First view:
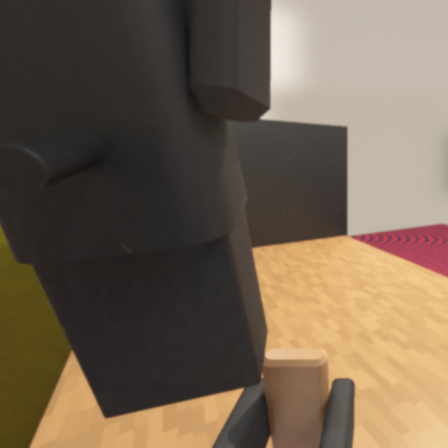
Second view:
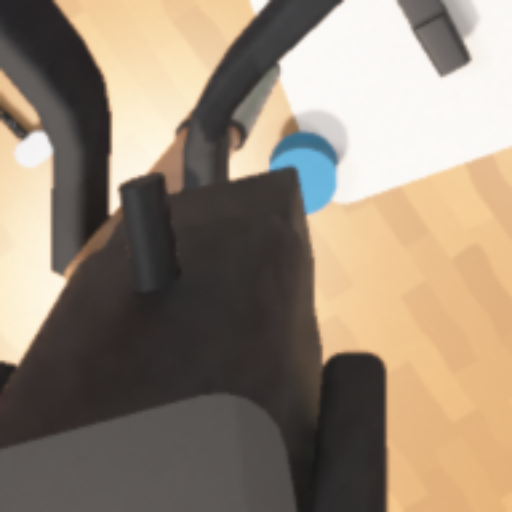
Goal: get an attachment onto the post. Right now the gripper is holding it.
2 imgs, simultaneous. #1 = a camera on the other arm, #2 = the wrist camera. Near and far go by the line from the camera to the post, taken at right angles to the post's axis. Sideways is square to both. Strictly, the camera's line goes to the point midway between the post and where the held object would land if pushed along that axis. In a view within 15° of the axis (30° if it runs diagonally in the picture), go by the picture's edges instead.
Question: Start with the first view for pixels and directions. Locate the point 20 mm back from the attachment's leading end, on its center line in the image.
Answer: [163, 254]

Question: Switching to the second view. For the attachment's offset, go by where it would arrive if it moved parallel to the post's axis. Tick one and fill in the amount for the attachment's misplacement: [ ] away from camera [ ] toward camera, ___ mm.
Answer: Toward camera, 11.7 mm

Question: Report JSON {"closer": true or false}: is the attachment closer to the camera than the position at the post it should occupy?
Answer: {"closer": true}

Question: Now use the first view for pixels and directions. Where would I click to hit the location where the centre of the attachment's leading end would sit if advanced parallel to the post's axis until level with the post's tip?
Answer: [201, 385]

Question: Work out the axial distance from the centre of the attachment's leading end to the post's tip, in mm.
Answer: 3.7

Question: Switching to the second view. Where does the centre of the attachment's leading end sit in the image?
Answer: [222, 234]

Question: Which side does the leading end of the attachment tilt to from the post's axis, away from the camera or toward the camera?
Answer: Away

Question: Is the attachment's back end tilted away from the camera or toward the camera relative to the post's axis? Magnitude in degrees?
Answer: 2° toward

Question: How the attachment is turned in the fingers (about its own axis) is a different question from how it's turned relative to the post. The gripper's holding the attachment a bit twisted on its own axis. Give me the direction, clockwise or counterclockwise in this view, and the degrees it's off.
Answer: Counterclockwise, 12°

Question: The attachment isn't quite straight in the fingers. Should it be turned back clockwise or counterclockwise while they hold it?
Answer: It should be turned back clockwise, 12 degrees.

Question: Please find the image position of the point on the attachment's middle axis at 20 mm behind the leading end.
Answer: [201, 305]

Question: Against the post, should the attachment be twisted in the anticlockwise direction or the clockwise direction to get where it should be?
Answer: clockwise

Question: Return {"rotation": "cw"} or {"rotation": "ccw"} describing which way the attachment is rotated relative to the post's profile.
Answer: {"rotation": "ccw"}

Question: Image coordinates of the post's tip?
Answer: [113, 279]

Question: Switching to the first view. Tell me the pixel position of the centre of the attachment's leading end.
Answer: [197, 368]

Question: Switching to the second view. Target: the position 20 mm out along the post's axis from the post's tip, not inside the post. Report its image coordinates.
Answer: [57, 362]

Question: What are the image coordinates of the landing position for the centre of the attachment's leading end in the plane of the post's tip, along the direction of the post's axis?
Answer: [226, 223]

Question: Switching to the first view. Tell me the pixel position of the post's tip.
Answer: [294, 353]

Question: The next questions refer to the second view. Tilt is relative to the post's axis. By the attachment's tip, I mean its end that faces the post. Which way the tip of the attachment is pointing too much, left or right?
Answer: It points too much to the left.

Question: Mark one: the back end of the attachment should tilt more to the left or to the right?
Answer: left

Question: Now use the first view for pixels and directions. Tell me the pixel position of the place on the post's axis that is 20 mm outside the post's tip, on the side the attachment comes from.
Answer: [286, 255]
